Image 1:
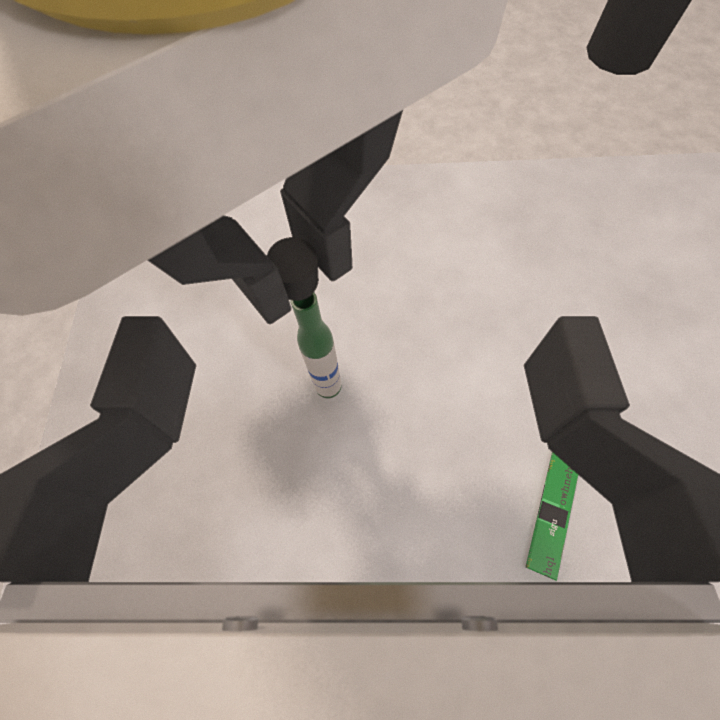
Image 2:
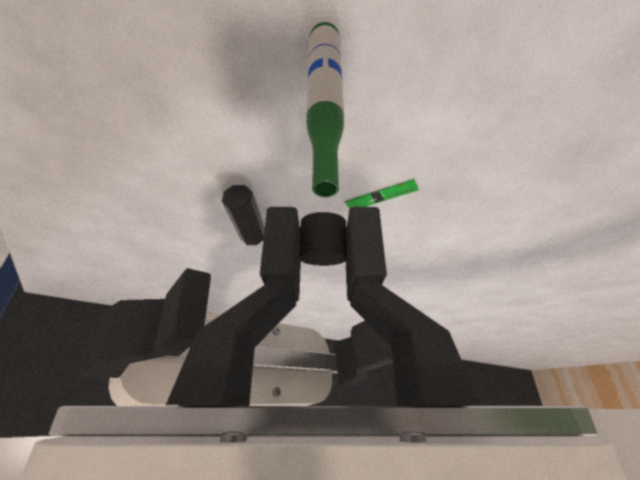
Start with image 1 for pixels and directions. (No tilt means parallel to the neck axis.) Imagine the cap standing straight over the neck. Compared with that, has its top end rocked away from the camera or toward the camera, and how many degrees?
Toward the camera, 8 degrees.

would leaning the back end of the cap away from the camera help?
yes

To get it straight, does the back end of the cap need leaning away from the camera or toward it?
Away from the camera

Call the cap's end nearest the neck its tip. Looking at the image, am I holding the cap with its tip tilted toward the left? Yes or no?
Yes

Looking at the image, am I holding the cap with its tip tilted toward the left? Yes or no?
Yes

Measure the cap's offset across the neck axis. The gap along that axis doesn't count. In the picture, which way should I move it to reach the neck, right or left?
right

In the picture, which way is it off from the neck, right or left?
left

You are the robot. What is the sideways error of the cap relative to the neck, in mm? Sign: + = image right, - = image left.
-1 mm
